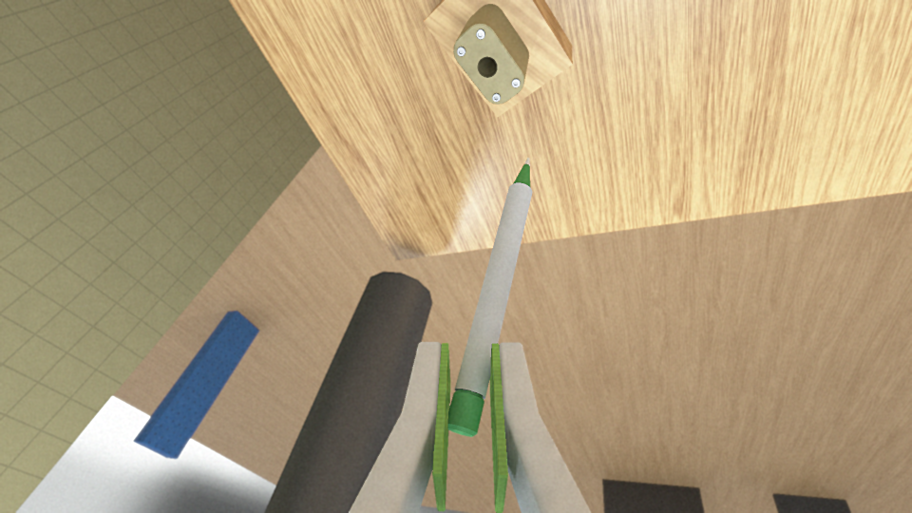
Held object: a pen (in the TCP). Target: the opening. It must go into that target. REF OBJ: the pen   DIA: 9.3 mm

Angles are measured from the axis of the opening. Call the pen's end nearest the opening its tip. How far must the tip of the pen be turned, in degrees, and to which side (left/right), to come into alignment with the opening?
3 degrees, left
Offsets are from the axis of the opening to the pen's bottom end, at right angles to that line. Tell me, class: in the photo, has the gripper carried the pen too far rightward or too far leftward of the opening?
It has carried it too far rightward.
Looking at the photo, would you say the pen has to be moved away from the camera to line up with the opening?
No
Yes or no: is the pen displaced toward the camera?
No
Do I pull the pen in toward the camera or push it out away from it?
Pull it in toward the camera, 6.4 mm.
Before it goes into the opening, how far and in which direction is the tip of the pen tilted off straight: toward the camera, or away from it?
13° toward the camera
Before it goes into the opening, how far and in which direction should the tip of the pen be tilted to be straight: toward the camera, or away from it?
13° away from the camera
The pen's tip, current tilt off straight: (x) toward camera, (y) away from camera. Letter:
x
